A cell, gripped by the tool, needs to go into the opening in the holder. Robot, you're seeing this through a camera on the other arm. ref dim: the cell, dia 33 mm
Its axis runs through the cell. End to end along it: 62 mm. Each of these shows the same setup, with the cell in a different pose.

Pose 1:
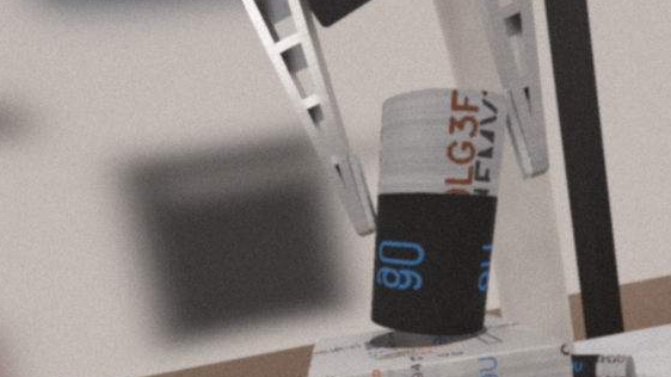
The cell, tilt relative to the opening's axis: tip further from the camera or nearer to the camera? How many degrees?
Further, 3 degrees

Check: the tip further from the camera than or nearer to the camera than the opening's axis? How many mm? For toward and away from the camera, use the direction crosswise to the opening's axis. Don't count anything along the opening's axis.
Further, 2.2 mm

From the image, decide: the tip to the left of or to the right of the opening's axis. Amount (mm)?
Right, 0.2 mm

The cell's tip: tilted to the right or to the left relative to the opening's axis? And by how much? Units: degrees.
Left, 11 degrees
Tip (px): (425, 322)
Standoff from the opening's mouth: 3.3 mm

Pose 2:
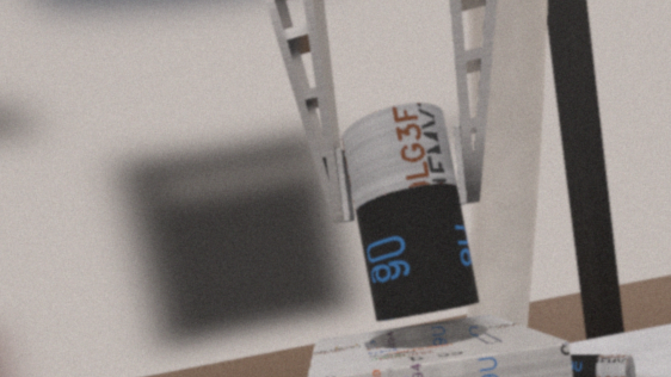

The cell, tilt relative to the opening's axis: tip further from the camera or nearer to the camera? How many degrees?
Nearer, 7 degrees

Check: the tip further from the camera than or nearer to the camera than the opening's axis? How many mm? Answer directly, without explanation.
Further, 13.5 mm

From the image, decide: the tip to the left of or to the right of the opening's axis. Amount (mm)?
Right, 0.9 mm

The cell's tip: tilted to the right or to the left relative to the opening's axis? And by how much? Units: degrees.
Right, 3 degrees
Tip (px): (426, 312)
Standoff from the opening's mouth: 4.7 mm

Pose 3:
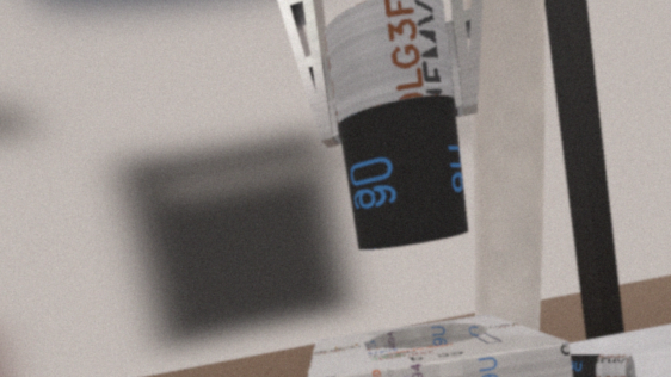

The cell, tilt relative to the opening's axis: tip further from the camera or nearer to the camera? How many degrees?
Further, 5 degrees

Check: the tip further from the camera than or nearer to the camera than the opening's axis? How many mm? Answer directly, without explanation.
Further, 6.9 mm

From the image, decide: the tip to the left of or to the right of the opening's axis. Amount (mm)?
Left, 0.7 mm

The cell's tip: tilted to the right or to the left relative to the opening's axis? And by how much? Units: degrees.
0 degrees
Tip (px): (412, 240)
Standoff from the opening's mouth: 28.0 mm

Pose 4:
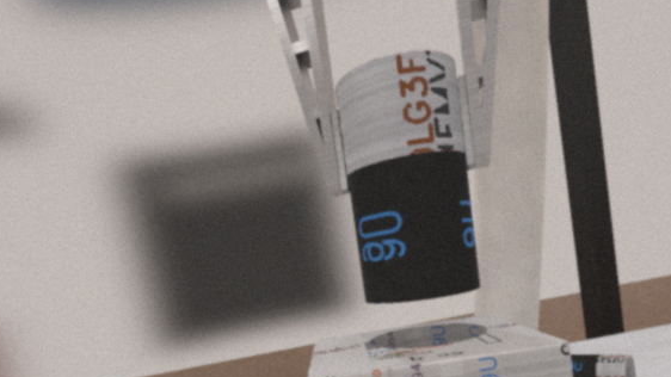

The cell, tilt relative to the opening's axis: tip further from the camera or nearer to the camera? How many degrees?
0 degrees

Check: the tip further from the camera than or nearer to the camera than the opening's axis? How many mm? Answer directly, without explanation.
0.0 mm

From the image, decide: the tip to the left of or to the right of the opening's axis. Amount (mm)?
0.0 mm

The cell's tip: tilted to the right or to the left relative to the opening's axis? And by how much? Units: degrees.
0 degrees
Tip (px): (421, 294)
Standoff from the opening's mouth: 11.9 mm

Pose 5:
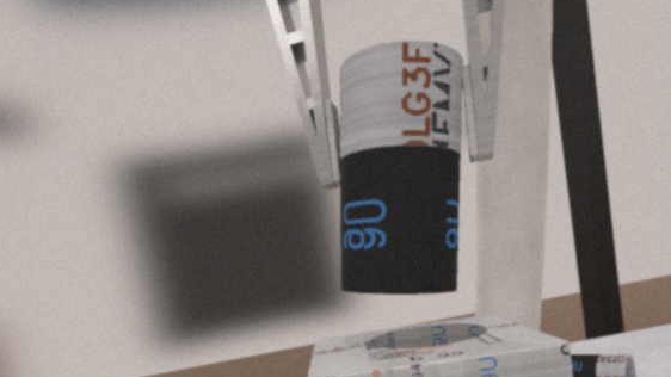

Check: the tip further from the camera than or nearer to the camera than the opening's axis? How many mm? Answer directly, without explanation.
Nearer, 2.7 mm

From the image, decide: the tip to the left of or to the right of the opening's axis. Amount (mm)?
Left, 6.6 mm

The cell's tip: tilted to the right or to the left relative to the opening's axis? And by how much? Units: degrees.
Left, 8 degrees
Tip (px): (397, 290)
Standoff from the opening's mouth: 14.3 mm

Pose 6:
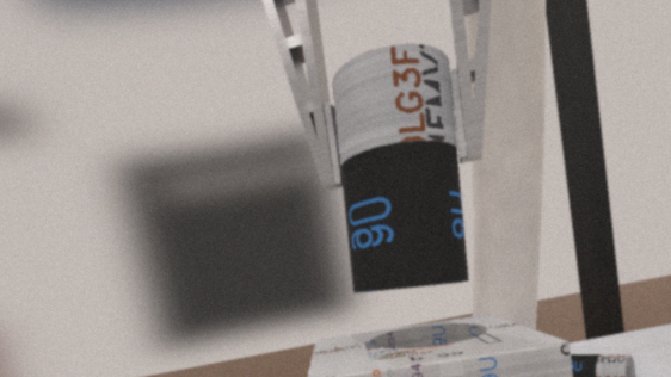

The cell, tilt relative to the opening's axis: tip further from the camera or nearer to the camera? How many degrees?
Nearer, 5 degrees

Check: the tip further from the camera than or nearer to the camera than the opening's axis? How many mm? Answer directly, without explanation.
Nearer, 1.3 mm

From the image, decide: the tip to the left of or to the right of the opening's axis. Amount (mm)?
Left, 3.0 mm

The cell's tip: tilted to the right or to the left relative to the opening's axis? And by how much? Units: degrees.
Left, 2 degrees
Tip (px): (410, 287)
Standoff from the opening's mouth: 14.6 mm

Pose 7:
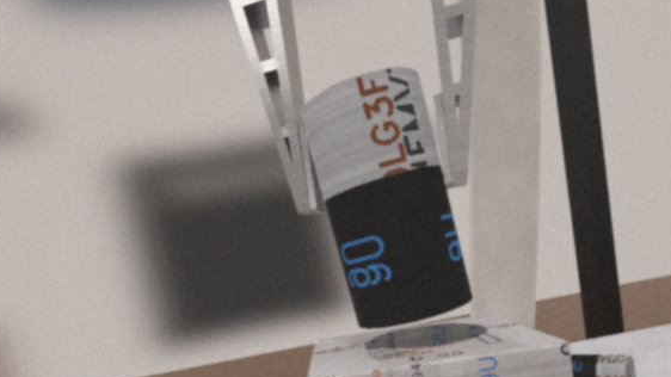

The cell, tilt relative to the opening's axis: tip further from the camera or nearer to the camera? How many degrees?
Further, 2 degrees

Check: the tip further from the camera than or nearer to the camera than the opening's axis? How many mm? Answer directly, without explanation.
Nearer, 3.7 mm

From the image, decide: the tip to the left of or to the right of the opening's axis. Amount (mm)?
Left, 2.6 mm

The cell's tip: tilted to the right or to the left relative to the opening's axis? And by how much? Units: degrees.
Right, 7 degrees
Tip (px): (414, 312)
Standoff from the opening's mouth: 7.7 mm

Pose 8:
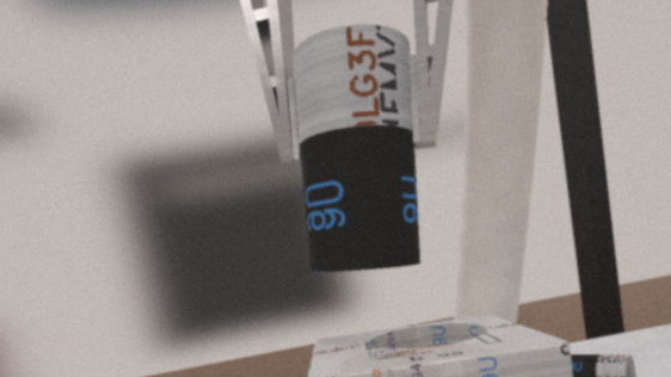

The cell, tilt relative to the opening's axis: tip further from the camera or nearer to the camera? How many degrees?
0 degrees

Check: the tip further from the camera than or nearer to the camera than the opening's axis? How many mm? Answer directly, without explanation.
Further, 2.5 mm

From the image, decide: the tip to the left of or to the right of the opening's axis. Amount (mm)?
Left, 15.5 mm

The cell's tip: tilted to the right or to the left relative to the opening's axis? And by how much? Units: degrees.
Left, 4 degrees
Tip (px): (364, 268)
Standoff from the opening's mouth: 22.0 mm
